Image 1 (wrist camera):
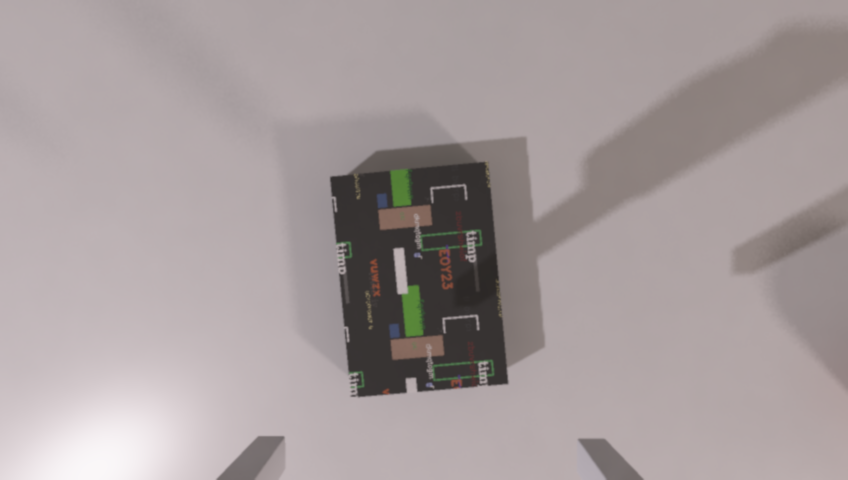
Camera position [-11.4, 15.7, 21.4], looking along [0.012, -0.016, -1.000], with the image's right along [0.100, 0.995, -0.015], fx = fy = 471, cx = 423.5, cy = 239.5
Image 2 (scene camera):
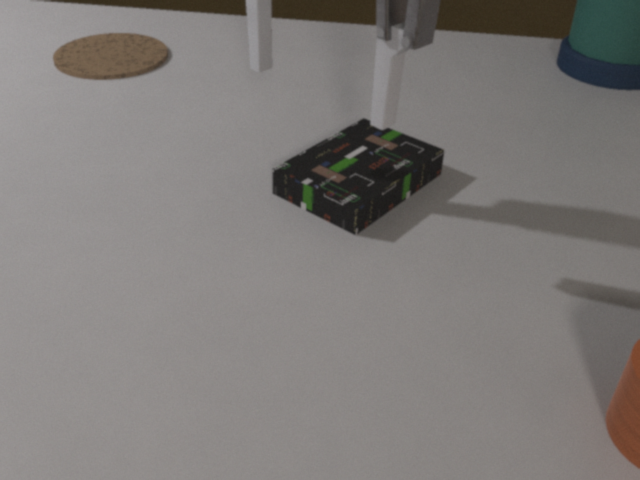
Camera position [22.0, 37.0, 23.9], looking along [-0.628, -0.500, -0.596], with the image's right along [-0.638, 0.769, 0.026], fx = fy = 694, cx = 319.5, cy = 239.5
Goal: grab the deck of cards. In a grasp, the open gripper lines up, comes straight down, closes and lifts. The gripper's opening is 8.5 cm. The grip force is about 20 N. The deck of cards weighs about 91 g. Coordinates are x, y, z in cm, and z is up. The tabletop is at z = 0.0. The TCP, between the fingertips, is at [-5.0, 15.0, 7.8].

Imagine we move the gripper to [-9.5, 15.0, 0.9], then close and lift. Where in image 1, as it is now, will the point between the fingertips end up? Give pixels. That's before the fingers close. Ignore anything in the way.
[420, 279]

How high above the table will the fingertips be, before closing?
0.9 cm

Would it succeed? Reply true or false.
true
